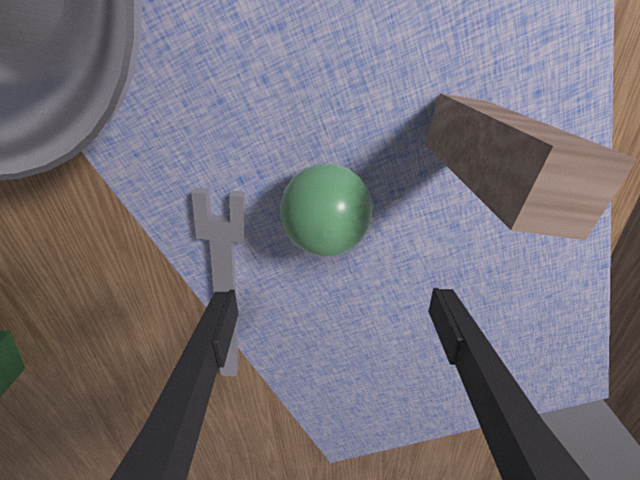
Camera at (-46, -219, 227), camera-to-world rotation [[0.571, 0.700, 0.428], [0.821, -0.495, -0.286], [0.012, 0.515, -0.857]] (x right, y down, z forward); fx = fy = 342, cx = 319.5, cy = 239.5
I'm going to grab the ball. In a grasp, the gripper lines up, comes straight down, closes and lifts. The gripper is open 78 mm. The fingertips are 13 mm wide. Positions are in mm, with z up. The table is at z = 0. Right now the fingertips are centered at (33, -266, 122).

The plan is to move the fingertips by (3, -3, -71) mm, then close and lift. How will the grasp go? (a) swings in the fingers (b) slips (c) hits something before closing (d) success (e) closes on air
b

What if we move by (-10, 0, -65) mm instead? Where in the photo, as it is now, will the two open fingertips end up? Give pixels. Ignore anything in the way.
(247, 211) and (388, 210)

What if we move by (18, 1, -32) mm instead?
(275, 279) and (428, 278)

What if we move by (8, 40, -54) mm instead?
(326, 206) and (477, 205)

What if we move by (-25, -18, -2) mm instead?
(159, 279) and (359, 277)
